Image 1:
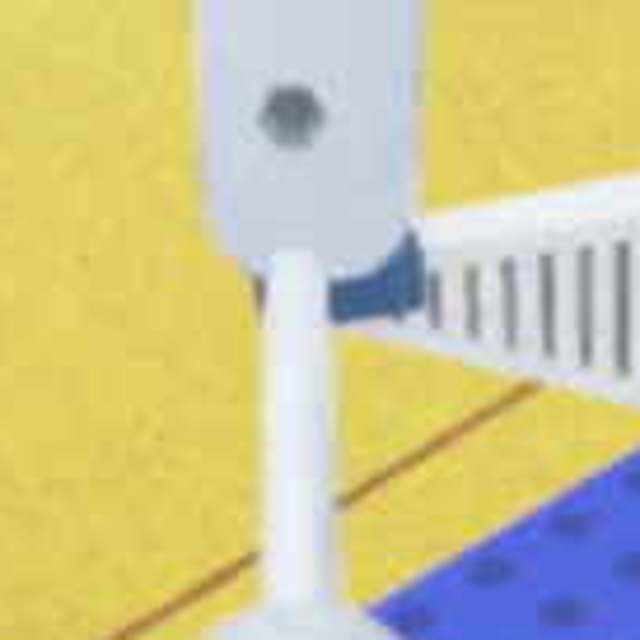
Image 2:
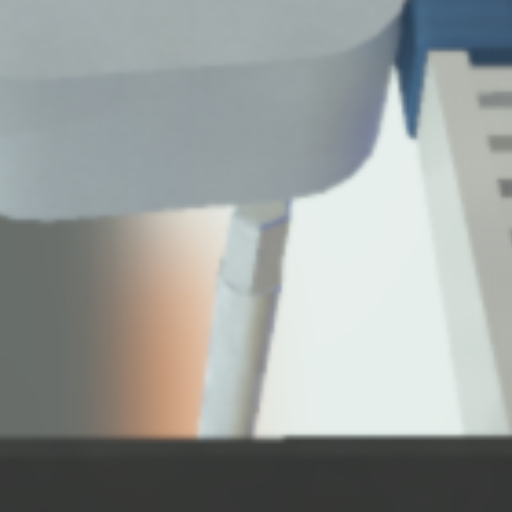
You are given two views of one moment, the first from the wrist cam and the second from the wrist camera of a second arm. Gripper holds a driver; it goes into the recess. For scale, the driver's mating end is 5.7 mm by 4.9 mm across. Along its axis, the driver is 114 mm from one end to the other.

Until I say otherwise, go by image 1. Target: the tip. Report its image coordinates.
(295, 277)

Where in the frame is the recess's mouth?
(291, 118)

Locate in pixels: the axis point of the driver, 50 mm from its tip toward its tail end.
(297, 533)

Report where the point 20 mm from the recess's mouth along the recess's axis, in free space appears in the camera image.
(289, 199)

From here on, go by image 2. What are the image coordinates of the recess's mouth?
(163, 82)

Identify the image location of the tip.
(262, 200)

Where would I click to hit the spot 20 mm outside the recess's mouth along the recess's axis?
(159, 233)

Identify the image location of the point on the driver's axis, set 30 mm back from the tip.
(234, 384)

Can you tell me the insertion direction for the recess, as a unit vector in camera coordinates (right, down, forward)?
[0.01, -0.62, -0.79]

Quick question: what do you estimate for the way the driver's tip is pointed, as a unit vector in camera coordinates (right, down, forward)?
[0.03, -0.63, -0.77]

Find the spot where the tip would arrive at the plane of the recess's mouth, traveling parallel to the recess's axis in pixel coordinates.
(275, 78)

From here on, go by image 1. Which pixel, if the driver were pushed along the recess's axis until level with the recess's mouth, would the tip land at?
(297, 210)

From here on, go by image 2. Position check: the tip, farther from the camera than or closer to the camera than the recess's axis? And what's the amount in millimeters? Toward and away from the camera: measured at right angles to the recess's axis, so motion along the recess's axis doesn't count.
farther, 1.1 mm

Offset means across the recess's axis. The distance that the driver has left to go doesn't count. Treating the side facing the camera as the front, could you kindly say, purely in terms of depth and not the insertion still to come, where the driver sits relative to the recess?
Behind it

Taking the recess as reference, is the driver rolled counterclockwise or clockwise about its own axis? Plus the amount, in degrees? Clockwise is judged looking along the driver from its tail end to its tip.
counterclockwise, 12°

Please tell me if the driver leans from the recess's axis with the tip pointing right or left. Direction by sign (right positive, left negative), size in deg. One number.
1

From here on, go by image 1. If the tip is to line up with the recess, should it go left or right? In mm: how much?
left, 0.8 mm

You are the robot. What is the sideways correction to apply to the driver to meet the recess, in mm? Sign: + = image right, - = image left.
-0.8 mm
